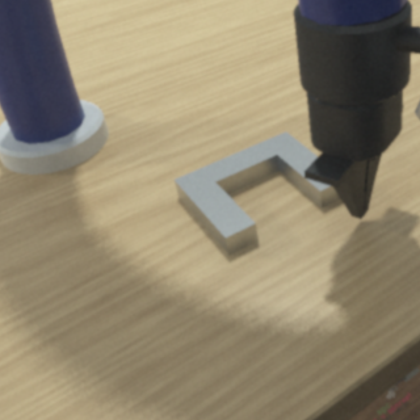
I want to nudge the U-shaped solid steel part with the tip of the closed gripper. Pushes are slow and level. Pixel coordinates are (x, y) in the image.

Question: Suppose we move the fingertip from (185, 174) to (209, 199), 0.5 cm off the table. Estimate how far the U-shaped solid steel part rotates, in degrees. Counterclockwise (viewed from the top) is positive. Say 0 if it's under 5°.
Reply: 21
